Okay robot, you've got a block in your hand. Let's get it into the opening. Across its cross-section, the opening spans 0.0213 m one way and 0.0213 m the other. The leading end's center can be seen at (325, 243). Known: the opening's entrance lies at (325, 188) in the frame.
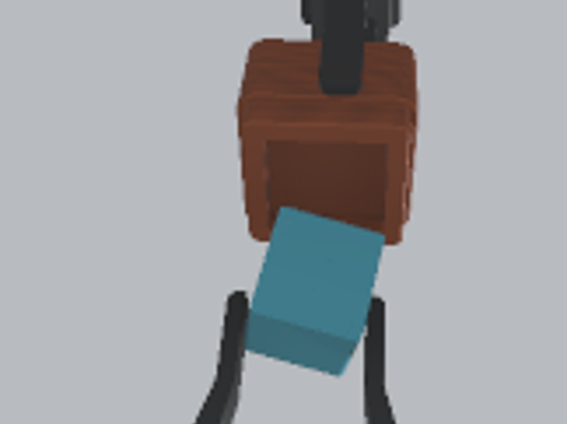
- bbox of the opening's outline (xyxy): [262, 140, 388, 233]

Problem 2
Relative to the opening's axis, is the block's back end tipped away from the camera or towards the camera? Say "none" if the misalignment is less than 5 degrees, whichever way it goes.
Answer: away

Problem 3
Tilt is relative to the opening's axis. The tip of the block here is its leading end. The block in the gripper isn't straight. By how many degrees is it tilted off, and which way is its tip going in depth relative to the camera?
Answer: 15°, tip toward the camera
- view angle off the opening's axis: 42 degrees
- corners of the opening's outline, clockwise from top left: (262, 140), (388, 143), (383, 233), (268, 229)
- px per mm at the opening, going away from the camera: 4.2

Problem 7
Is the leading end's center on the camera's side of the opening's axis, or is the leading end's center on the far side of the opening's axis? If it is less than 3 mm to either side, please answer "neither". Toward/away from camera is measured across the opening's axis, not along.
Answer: far side

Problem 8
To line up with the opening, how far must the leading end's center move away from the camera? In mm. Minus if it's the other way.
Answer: -5.5
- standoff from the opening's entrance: 8.0 mm

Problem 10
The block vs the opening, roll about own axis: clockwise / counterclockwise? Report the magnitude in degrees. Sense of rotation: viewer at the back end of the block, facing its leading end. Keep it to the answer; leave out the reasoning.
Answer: clockwise, 11 degrees

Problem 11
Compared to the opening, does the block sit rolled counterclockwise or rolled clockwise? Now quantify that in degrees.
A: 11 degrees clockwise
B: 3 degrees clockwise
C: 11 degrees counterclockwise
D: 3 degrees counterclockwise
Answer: A

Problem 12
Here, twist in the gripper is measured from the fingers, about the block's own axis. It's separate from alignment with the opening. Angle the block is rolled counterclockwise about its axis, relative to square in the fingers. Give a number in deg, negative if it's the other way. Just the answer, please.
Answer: -10
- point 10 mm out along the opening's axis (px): (322, 228)
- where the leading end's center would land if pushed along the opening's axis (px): (327, 211)
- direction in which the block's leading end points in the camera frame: [0.22, -0.82, 0.53]
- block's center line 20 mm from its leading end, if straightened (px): (319, 333)
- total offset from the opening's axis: 5.6 mm
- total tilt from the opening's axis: 18 degrees
